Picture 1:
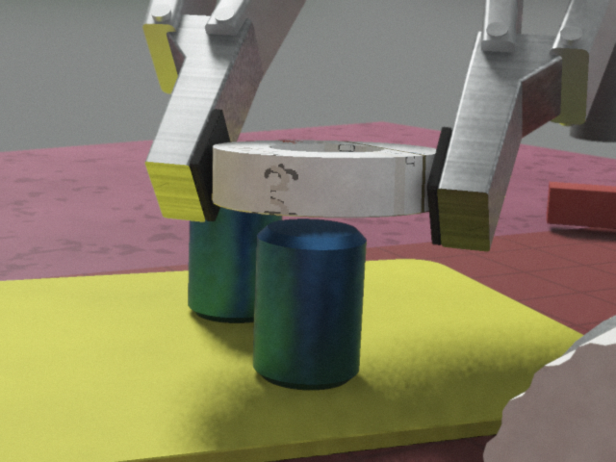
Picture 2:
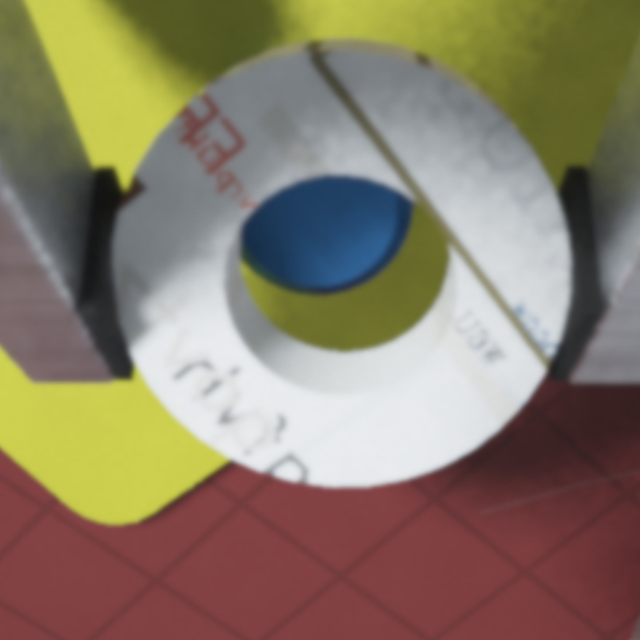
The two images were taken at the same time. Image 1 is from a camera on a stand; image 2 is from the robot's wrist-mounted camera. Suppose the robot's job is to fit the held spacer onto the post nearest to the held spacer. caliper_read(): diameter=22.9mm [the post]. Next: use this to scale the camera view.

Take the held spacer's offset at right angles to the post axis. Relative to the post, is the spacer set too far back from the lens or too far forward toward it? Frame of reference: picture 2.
Too far back from the lens, 3 mm.
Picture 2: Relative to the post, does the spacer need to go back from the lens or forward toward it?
Forward toward the lens, 3 mm.
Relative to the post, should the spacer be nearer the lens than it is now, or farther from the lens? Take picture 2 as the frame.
Nearer
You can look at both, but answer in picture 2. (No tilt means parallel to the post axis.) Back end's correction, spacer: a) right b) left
a
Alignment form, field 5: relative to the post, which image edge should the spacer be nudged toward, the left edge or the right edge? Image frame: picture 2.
Left edge
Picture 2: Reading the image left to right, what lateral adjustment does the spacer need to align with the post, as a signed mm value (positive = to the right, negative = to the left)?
-3 mm
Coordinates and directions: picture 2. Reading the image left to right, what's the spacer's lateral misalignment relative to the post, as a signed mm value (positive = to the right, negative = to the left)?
+3 mm
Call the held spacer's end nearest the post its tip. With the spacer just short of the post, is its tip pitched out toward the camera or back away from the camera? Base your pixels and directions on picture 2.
Back away from the camera
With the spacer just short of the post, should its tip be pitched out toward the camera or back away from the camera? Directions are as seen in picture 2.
Out toward the camera
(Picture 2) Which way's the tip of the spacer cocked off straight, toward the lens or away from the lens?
Away
